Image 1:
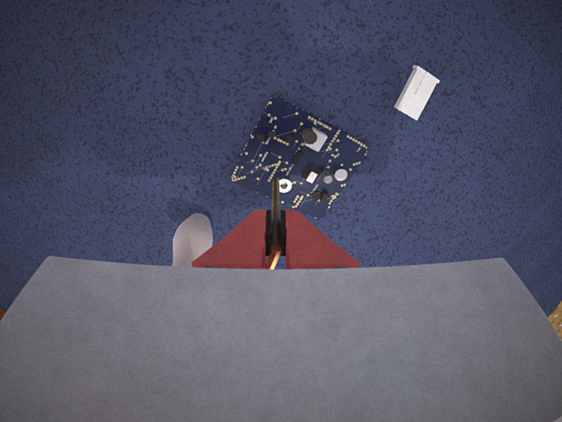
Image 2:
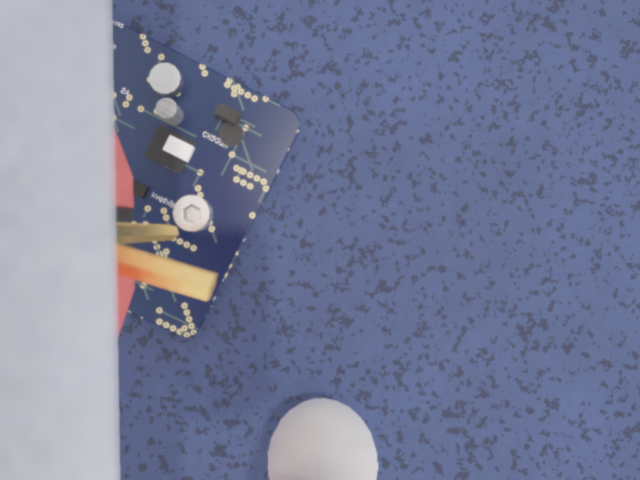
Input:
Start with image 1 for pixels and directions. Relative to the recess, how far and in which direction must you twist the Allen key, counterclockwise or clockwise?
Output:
Twist it 10° clockwise.

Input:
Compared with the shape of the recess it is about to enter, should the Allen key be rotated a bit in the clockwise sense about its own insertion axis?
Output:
Yes

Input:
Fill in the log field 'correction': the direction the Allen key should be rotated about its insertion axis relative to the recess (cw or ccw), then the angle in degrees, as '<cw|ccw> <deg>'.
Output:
cw 10

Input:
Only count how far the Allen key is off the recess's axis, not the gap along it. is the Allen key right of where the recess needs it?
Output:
no

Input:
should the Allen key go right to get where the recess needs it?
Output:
yes

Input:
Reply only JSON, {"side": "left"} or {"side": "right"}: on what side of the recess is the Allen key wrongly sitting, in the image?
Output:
{"side": "left"}

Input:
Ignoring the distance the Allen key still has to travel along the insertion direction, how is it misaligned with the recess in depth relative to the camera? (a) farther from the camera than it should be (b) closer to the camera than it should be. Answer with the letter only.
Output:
b

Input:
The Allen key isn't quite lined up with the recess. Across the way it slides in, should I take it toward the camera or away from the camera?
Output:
away

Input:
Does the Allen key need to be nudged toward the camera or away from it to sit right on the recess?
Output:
Away from it
